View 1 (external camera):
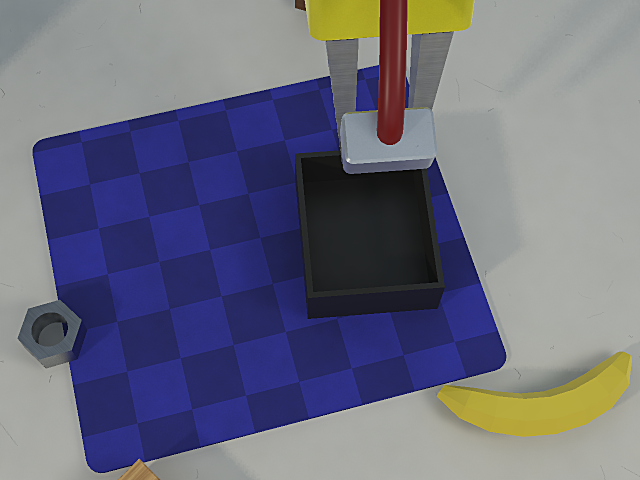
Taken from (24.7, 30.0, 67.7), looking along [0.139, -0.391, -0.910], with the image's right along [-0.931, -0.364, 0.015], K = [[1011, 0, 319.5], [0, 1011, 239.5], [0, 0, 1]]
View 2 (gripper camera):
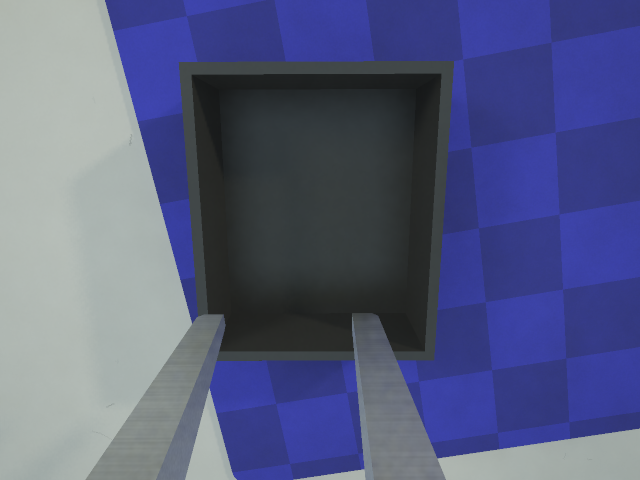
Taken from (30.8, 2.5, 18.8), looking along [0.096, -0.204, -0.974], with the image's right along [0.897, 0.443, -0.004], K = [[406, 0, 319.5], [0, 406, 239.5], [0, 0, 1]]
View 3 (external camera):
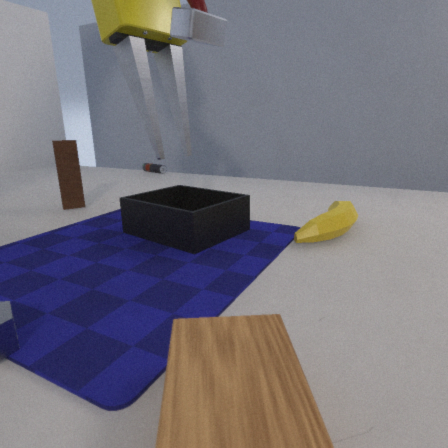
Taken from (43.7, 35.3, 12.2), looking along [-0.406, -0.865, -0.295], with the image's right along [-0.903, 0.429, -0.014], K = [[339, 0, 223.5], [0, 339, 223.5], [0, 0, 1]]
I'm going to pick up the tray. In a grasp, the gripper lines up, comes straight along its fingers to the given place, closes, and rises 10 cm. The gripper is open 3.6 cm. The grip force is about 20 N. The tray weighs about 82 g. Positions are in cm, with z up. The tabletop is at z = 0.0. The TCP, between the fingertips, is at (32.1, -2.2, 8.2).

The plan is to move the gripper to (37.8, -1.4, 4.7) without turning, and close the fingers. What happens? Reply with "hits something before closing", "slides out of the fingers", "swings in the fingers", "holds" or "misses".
misses

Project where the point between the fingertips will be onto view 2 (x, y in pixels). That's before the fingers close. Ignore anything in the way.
(441, 325)

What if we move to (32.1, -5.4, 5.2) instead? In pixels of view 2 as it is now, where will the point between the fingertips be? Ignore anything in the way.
(257, 358)

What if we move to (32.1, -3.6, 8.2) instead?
(267, 360)
